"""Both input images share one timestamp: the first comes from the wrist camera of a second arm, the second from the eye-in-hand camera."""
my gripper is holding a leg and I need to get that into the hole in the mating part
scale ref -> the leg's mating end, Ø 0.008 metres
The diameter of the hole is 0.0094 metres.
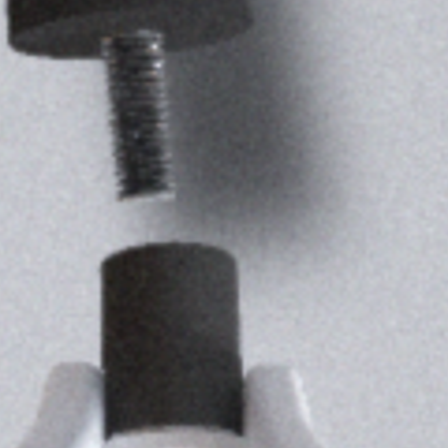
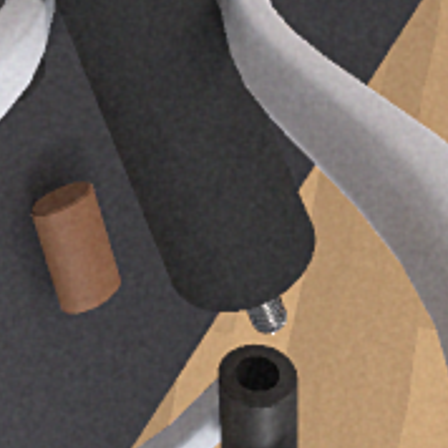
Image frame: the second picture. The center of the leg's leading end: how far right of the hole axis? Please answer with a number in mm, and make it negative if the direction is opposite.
2.8
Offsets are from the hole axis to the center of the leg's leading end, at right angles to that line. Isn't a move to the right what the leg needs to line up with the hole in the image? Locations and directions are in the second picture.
No
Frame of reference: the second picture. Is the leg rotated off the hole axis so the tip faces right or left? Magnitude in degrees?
16.1 deg right
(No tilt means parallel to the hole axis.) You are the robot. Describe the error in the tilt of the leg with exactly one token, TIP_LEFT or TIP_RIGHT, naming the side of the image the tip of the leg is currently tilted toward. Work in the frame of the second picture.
TIP_RIGHT
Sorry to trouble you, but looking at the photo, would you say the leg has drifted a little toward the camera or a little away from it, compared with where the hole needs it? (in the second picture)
away
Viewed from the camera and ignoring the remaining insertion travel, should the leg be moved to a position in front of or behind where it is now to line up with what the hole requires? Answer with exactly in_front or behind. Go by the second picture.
in_front
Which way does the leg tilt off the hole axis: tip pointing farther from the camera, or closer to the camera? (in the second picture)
farther
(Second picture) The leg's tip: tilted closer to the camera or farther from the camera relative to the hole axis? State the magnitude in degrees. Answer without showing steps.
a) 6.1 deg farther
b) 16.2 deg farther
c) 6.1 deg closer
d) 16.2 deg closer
a
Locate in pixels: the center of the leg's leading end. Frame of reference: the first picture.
(145, 199)
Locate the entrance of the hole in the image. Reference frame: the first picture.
(168, 262)
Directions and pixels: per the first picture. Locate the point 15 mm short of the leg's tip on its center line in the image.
(135, 80)
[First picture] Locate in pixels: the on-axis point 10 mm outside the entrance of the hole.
(166, 185)
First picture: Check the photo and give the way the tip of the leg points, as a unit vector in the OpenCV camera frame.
[0.09, 0.99, 0.08]
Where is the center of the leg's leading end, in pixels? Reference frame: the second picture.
(269, 319)
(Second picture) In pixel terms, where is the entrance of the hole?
(257, 373)
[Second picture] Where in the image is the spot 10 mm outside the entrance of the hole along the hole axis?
(256, 336)
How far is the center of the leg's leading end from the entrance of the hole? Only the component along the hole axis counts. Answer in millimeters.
10.1 mm
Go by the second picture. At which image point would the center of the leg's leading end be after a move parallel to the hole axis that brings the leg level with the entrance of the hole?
(270, 356)
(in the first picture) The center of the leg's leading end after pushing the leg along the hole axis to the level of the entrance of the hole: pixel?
(147, 275)
